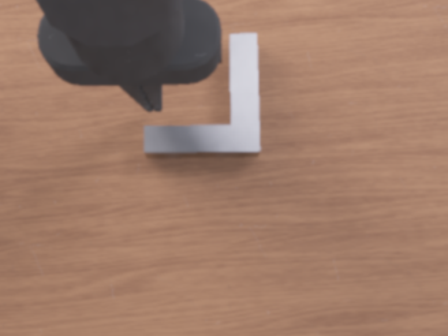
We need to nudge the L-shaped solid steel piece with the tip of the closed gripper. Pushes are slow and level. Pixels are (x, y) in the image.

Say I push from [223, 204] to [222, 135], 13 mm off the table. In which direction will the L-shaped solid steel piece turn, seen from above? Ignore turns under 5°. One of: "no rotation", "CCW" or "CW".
no rotation
